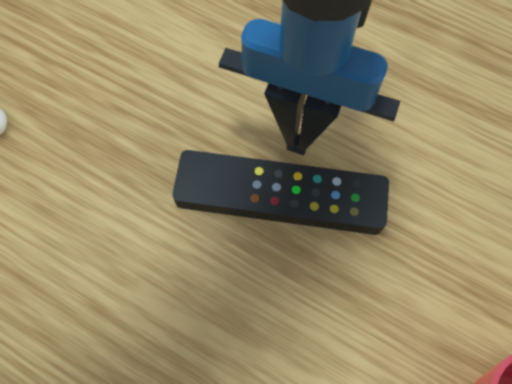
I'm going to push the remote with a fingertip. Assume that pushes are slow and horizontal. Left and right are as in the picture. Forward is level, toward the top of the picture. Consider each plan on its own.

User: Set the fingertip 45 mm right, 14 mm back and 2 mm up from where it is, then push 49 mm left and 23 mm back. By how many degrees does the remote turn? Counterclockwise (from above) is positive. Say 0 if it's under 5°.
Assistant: -12

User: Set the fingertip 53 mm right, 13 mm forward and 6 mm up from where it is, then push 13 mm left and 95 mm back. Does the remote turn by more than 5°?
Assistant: Yes

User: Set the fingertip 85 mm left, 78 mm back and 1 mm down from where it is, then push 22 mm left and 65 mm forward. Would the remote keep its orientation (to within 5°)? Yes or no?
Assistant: No

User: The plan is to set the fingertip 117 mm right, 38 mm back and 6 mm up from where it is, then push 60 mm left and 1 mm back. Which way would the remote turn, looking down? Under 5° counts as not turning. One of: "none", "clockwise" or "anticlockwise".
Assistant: none

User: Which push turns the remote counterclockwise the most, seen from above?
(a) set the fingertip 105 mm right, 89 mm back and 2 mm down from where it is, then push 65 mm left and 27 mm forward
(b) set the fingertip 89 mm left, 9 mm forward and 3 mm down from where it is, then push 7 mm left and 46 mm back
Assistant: (b)

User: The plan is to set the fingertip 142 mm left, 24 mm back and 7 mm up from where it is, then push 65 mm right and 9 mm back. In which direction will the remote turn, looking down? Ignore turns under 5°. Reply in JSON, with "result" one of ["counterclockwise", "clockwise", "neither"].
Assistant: {"result": "neither"}
